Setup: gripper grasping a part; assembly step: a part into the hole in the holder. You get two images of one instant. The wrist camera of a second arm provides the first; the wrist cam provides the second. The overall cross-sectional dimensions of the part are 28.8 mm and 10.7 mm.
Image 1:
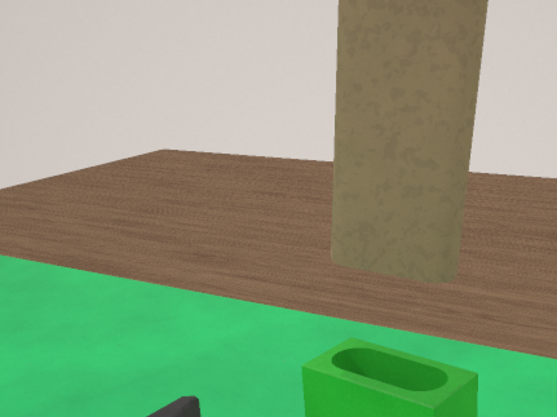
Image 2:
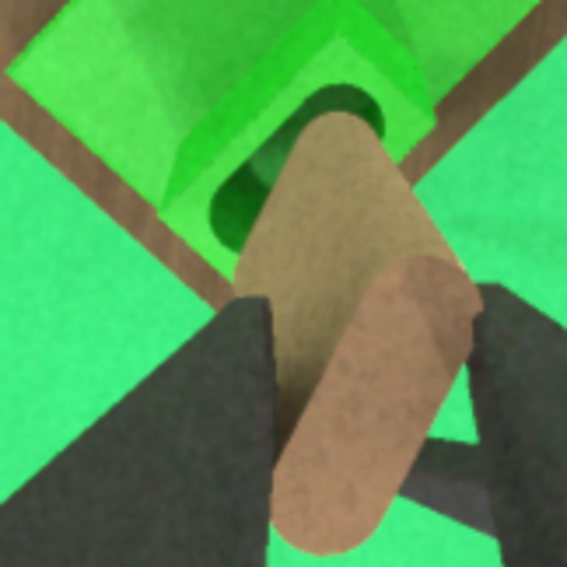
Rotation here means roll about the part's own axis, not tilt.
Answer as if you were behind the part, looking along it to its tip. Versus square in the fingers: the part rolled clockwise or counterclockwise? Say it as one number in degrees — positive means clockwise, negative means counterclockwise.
30
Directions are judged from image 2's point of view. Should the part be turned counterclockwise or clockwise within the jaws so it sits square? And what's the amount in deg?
30 degrees counterclockwise
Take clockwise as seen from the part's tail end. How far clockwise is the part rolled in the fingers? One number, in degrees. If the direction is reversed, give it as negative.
30
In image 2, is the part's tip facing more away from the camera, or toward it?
away
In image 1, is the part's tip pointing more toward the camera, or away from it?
away
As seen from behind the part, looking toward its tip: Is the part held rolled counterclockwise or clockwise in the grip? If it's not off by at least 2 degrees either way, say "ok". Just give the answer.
clockwise
